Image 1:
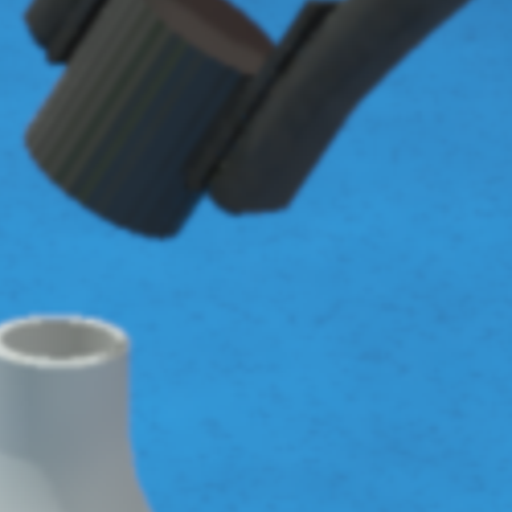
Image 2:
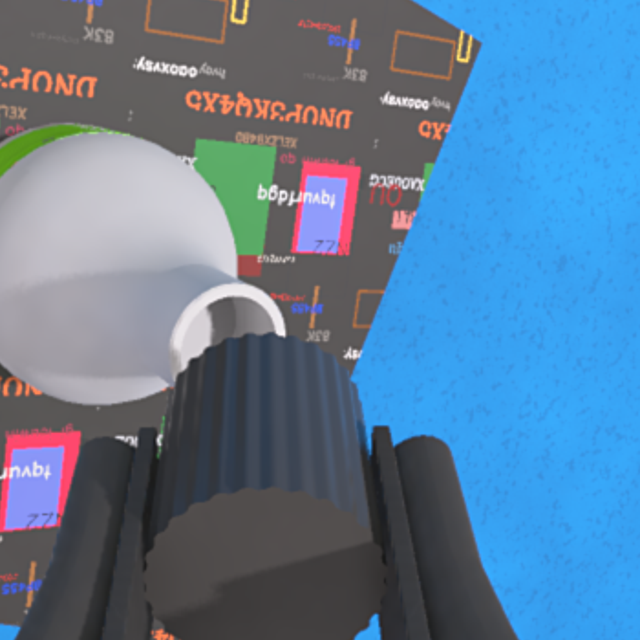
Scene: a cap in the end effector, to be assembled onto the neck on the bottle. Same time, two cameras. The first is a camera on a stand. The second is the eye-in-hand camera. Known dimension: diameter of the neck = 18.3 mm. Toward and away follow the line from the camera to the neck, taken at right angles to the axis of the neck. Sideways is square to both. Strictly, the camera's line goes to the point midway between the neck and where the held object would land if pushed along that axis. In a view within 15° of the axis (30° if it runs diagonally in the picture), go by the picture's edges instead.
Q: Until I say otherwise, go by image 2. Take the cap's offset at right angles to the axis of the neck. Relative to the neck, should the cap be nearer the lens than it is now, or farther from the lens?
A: Farther
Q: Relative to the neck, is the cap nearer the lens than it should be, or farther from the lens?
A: Nearer
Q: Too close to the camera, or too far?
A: Too close.
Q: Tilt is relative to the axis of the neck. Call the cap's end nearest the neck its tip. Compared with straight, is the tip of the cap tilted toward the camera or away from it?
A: The tip is tilted 13° away from the camera.
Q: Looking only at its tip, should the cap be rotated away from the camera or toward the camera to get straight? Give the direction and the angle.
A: Toward the camera, 13°
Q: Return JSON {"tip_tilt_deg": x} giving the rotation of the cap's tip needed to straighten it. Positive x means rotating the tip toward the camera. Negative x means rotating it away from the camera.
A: {"tip_tilt_deg": 13}
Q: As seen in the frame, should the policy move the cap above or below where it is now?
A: Above
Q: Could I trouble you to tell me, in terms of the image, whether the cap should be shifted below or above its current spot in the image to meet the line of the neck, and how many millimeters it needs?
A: Above, 5 mm
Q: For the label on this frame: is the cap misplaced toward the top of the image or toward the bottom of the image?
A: Bottom
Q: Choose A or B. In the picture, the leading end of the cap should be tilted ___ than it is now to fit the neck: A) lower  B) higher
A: A
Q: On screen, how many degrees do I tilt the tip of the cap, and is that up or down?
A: 29°, down
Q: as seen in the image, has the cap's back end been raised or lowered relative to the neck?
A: it's been lowered.
